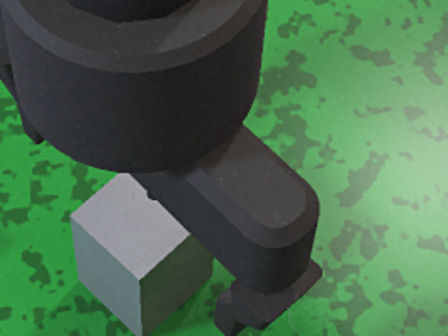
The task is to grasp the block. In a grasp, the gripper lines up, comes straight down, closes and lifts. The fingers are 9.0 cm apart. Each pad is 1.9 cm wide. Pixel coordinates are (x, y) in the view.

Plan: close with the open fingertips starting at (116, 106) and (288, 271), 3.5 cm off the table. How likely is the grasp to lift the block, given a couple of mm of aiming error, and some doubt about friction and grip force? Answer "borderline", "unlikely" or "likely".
borderline
